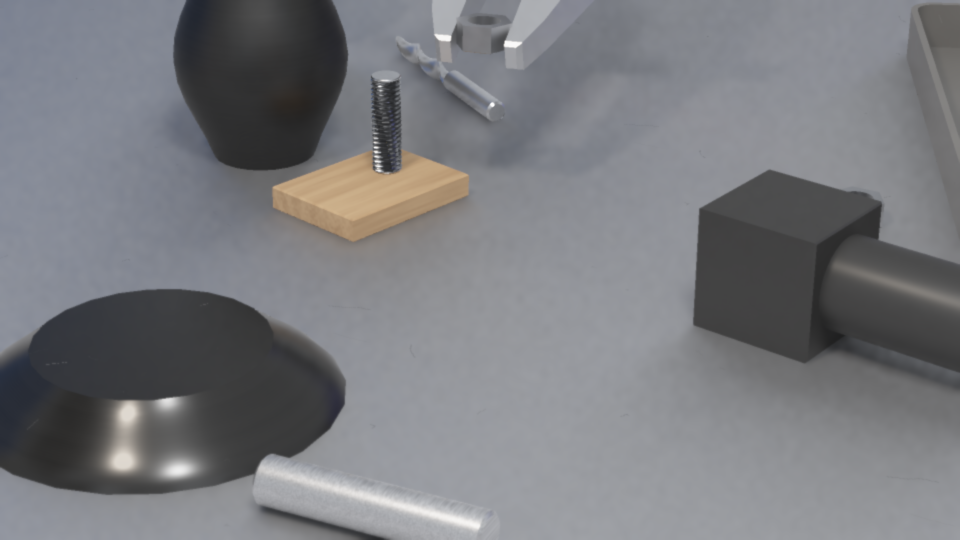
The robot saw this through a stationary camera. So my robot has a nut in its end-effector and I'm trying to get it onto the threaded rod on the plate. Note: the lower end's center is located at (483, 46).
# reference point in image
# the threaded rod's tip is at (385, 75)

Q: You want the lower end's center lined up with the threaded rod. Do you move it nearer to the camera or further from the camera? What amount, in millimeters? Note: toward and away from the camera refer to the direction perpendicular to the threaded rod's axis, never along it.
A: 7.4 mm further
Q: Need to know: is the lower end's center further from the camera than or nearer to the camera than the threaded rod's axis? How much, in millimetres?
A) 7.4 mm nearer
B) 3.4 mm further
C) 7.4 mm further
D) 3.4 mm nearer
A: A
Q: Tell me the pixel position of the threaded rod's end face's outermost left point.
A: (370, 75)
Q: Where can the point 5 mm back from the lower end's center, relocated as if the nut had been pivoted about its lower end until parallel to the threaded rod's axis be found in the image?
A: (483, 31)
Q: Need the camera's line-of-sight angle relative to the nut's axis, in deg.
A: 74
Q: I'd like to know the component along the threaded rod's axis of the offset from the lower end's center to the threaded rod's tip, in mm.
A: 12.3
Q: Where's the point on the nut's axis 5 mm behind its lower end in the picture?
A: (484, 31)
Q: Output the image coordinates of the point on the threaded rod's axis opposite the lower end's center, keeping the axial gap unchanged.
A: (385, 39)
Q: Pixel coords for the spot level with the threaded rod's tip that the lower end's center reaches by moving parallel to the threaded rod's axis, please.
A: (483, 82)
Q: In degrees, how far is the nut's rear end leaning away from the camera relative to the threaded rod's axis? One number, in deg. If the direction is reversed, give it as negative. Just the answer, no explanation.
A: 3
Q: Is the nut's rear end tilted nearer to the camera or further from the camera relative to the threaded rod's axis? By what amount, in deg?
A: 3 degrees further
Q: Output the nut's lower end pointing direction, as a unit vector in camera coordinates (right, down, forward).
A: [-0.02, 0.92, 0.38]
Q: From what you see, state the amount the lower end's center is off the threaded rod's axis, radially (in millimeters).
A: 32.2
